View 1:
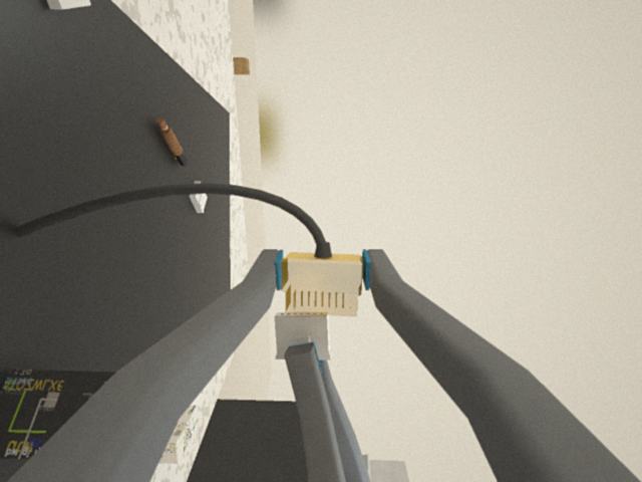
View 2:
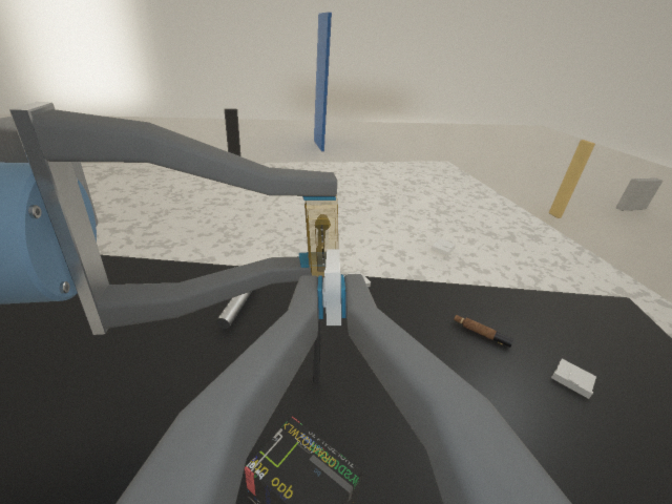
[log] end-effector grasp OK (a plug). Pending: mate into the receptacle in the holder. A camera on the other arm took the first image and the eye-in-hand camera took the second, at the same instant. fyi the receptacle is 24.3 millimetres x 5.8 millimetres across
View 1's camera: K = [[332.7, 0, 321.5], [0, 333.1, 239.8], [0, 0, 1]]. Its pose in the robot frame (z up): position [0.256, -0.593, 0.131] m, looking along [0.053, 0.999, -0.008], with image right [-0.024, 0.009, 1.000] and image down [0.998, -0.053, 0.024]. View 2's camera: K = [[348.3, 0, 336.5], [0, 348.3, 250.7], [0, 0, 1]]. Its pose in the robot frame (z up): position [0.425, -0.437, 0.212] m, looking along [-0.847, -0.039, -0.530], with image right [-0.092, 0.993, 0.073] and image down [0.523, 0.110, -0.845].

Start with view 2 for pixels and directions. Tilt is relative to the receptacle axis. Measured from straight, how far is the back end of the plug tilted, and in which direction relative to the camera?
4°, toward the camera
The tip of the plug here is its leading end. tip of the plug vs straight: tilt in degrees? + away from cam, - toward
+4°
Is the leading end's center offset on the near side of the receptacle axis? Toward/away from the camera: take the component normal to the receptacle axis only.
No
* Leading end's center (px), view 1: (301, 313)
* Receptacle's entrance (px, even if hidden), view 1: (322, 310)
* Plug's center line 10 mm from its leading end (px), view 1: (302, 334)
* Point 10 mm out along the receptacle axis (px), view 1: (322, 331)
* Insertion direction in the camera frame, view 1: [0.01, -0.98, -0.18]
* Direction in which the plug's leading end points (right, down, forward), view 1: [-0.05, -0.99, -0.13]
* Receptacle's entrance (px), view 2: (322, 249)
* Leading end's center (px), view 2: (333, 272)
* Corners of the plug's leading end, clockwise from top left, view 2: (326, 249), (339, 249), (340, 294), (328, 295)
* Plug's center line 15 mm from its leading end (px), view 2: (333, 292)
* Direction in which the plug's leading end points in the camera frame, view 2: [0.00, -0.47, 0.88]
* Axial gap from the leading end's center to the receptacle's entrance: 4.2 mm
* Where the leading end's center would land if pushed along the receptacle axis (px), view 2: (333, 267)
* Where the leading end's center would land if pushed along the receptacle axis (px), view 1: (301, 305)
